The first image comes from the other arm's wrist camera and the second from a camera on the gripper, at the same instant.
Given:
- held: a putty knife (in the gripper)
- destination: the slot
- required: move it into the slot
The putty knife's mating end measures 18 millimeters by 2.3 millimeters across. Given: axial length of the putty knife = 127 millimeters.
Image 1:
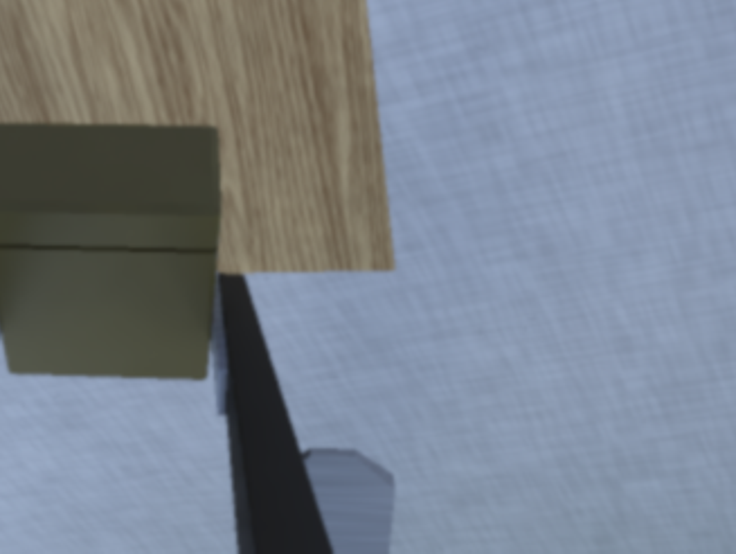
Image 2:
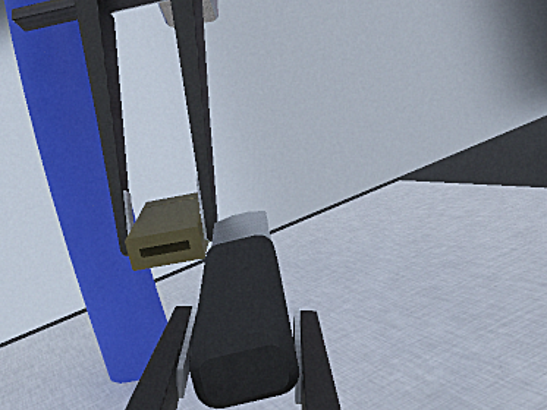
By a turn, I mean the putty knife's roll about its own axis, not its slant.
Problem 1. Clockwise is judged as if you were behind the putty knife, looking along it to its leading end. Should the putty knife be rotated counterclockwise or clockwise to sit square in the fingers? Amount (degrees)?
15° clockwise
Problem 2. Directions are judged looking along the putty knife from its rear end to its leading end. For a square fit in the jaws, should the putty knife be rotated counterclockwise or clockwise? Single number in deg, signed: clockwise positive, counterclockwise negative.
+15
